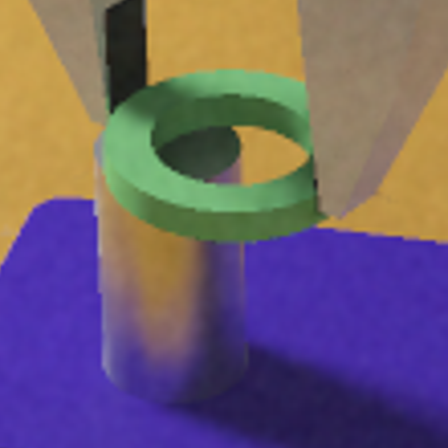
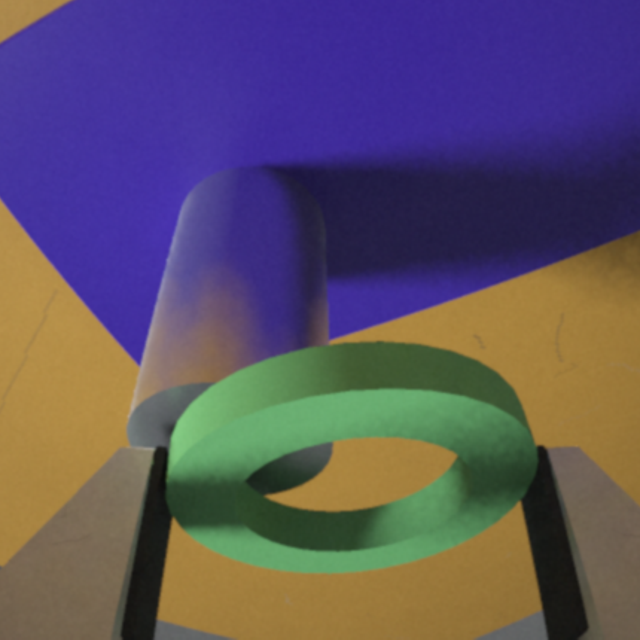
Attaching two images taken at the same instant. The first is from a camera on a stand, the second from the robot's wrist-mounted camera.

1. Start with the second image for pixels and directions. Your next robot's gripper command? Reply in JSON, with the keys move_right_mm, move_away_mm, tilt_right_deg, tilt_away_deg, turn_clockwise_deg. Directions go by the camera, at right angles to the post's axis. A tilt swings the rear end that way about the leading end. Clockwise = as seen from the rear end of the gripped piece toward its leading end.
{"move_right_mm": -12.4, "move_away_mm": -0.1, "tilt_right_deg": -3, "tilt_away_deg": 0, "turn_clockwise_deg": 0}

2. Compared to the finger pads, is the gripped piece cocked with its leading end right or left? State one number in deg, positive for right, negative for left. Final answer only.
-4
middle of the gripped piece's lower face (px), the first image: (231, 170)
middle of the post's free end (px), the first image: (167, 147)
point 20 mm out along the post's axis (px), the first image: (162, 28)
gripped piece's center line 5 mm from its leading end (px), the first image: (232, 141)
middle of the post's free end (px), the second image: (229, 447)
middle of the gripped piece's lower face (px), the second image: (349, 458)
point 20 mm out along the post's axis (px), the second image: (213, 629)
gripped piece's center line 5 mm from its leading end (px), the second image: (354, 500)
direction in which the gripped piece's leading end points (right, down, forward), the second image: [-0.06, -0.55, 0.83]
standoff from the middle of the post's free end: 0.10 cm
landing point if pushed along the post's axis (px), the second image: (349, 450)
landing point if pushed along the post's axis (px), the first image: (232, 176)

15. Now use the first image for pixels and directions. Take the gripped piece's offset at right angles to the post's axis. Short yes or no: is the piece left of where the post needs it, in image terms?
No
